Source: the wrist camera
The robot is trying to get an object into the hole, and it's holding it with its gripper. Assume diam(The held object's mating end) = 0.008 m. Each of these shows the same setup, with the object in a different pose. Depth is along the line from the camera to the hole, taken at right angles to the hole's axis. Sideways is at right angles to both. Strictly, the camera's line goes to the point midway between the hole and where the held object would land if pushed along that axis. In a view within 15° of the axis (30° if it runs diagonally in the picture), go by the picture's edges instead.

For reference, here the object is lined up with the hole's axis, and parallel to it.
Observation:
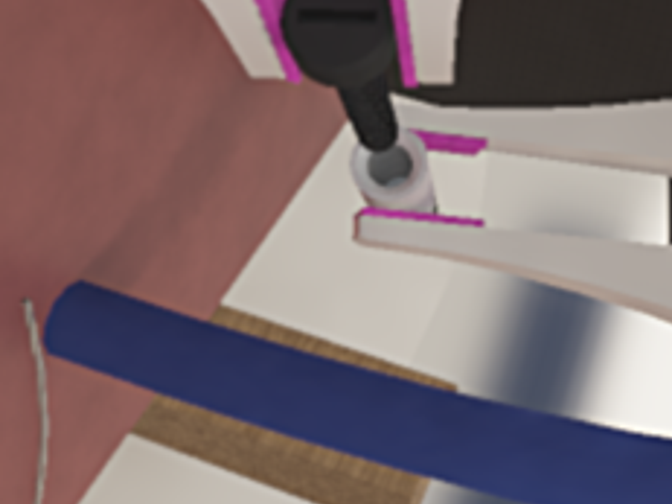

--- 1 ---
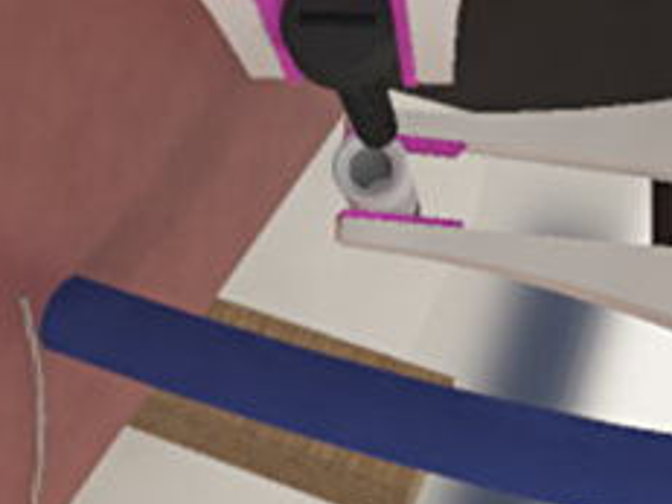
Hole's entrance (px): [369, 165]
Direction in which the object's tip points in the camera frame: [0.04, 0.22, 0.98]

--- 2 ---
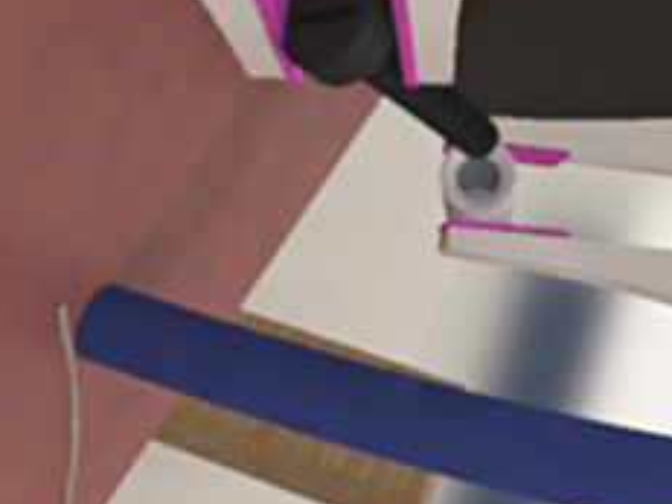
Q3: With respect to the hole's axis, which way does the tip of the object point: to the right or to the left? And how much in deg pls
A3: Right, 24°
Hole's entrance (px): [478, 175]
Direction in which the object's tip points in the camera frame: [0.44, 0.27, 0.85]

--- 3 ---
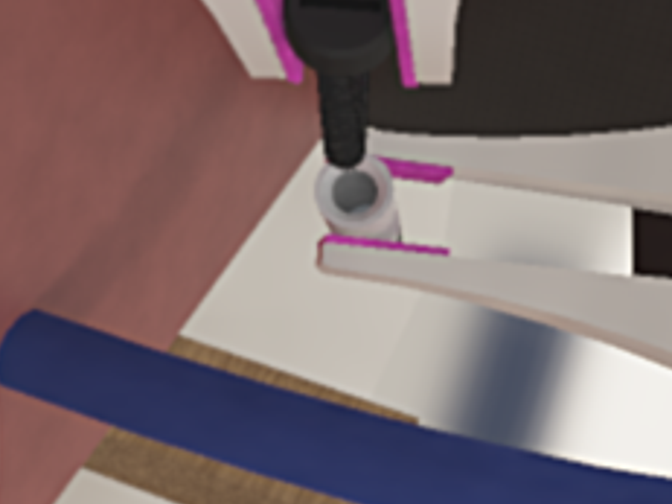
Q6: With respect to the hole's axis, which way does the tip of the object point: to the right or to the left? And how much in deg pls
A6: Left, 6°
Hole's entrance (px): [353, 189]
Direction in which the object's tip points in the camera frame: [-0.09, 0.34, 0.94]

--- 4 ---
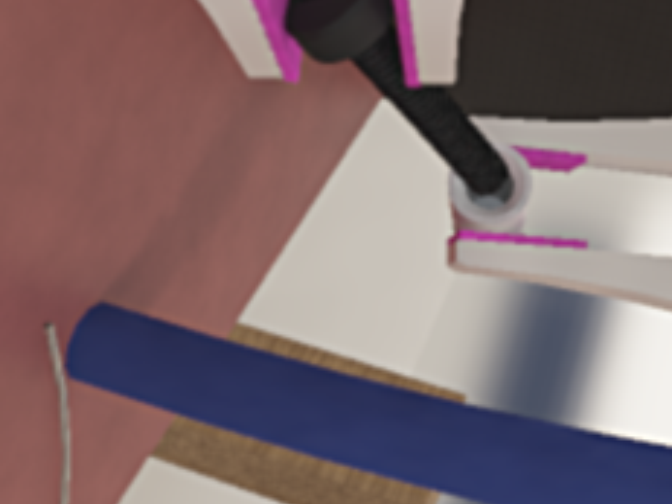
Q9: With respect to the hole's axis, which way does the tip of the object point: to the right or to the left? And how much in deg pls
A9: Right, 26°
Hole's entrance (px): [489, 182]
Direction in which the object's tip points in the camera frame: [0.47, 0.48, 0.74]

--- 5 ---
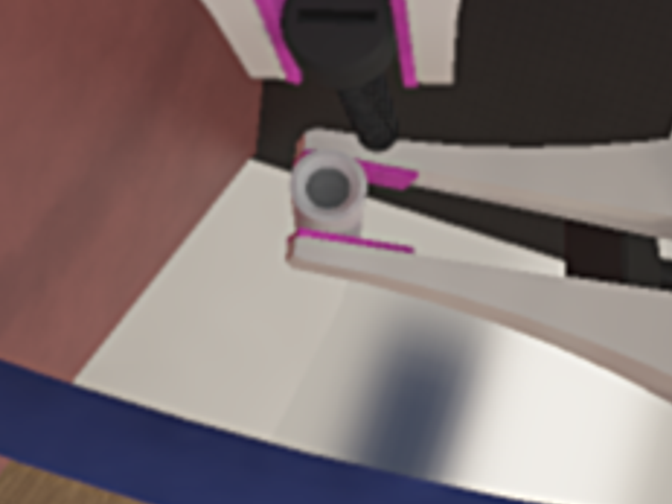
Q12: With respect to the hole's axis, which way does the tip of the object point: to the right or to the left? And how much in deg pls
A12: Right, 9°
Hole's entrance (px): [328, 184]
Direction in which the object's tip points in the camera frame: [0.04, 0.24, 0.97]

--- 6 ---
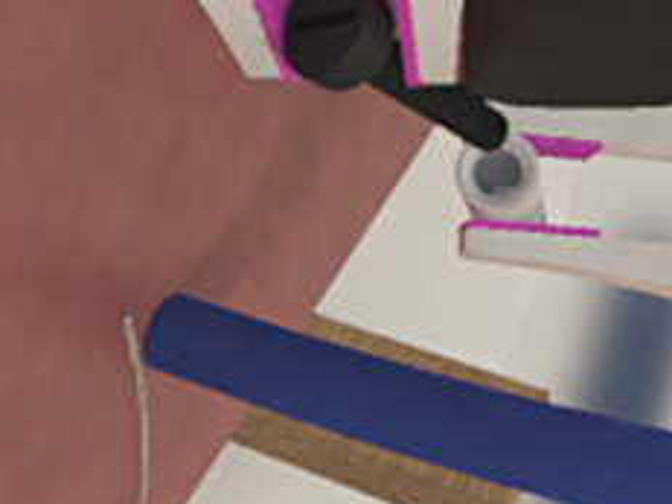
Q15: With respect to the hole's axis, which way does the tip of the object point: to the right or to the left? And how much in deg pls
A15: Right, 20°
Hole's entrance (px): [496, 170]
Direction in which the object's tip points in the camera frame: [0.48, 0.23, 0.84]

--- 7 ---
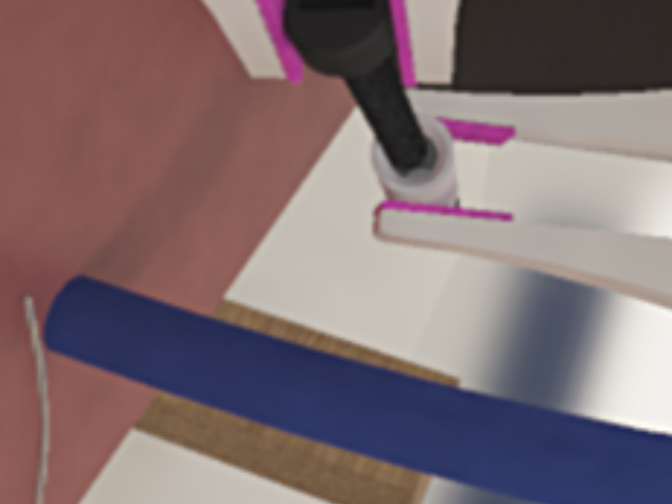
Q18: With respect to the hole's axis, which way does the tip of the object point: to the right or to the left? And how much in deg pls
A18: Right, 4°
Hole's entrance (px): [412, 152]
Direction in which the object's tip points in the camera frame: [0.15, 0.34, 0.93]
